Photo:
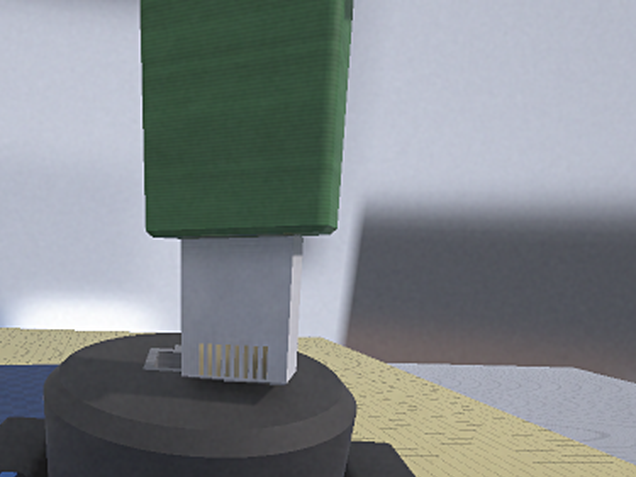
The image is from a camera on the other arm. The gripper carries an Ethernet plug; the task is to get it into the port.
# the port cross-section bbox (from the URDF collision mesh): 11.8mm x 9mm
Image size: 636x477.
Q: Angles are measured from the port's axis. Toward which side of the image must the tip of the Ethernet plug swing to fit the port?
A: Left

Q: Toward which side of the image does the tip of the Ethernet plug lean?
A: Right

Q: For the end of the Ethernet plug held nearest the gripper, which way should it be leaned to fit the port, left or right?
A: right

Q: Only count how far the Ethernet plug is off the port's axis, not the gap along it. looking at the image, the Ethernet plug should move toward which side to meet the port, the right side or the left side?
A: the left side

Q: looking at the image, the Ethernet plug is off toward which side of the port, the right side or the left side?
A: the right side

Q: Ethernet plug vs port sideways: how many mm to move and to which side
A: 4.8 mm, left

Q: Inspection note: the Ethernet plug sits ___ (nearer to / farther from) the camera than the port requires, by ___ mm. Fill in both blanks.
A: Nearer to, 8.5 mm

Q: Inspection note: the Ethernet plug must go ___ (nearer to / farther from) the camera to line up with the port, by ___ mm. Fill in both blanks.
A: Farther from, 8.5 mm

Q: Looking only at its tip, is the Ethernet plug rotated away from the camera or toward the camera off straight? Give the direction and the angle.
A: Toward the camera, 7°

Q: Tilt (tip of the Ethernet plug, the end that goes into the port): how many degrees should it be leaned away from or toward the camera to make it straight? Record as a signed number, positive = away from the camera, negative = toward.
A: 7°

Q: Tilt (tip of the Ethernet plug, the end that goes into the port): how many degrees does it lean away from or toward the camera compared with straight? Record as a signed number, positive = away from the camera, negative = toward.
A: -7°
